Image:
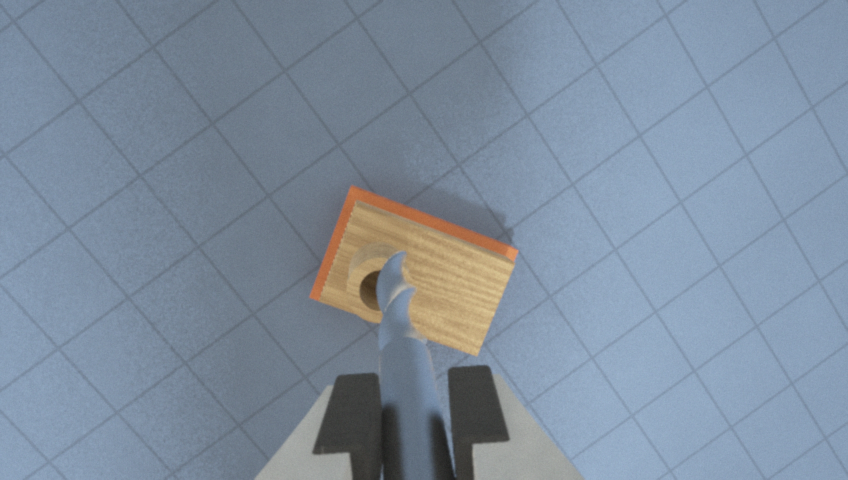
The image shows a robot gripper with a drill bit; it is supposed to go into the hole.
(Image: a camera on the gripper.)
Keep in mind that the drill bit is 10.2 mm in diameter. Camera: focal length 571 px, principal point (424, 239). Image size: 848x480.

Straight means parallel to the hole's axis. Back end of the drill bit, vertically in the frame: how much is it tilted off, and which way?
9.8°, down
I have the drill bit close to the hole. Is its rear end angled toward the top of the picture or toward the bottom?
Bottom
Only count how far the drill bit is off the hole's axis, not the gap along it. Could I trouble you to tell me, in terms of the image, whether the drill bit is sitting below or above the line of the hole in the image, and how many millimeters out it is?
Above, 8.1 mm
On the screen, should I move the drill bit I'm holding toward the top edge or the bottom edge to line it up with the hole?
bottom
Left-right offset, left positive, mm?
-3.8 mm
